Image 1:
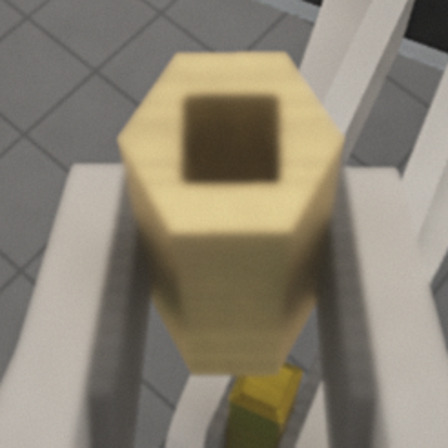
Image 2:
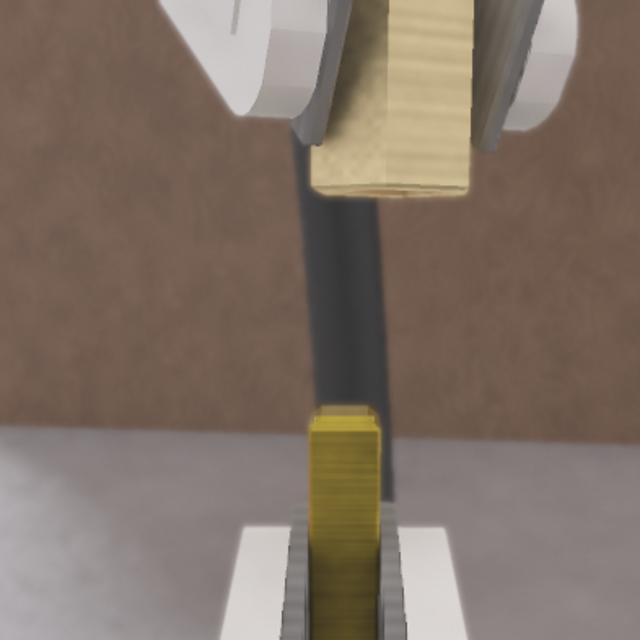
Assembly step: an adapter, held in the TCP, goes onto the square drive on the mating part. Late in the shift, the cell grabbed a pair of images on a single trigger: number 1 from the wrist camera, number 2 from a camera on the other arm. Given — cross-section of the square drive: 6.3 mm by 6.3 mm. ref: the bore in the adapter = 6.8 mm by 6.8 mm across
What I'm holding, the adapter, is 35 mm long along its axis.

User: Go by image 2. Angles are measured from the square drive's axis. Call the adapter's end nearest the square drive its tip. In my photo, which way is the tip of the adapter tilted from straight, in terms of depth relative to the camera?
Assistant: Toward the camera

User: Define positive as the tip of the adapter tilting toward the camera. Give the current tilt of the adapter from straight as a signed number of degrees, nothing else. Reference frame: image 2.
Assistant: 4

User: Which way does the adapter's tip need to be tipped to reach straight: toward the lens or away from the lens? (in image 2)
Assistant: Away from the lens, by 4°.

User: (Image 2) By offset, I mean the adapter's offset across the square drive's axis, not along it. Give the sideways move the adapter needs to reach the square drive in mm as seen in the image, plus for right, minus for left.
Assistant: -4 mm

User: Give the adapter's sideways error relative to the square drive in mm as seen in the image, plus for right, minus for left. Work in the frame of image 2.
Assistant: +4 mm

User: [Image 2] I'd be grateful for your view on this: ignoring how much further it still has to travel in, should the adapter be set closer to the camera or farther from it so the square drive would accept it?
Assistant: closer

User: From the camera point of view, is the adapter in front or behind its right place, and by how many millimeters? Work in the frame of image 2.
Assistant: Behind, 1 mm
